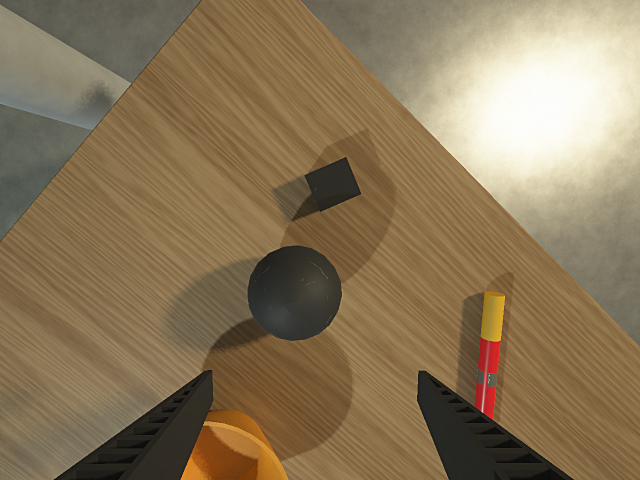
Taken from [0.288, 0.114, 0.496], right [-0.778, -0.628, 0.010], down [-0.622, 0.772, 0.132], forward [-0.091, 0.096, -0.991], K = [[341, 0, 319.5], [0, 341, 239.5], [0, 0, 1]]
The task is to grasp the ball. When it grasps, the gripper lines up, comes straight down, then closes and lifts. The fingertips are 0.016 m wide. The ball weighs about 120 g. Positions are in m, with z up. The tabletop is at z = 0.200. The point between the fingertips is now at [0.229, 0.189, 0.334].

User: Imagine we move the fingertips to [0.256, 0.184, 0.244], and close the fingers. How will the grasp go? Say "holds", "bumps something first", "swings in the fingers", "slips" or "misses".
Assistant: holds

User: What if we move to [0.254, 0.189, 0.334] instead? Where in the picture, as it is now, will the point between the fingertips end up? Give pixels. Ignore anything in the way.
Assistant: [275, 355]

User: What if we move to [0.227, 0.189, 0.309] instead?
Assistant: [317, 363]
